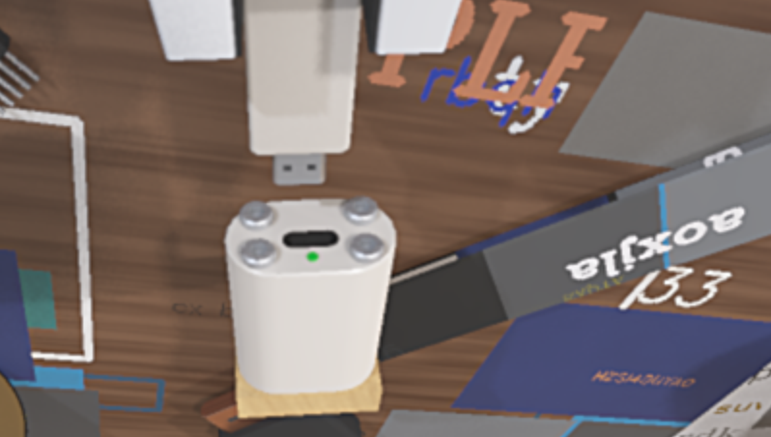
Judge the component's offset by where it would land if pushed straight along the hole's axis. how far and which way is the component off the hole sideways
2.2 mm left

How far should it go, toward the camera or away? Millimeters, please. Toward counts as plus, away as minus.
+2.0 mm

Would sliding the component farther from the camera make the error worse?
Yes

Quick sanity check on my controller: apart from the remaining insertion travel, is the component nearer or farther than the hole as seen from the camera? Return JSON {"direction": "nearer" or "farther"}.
{"direction": "farther"}
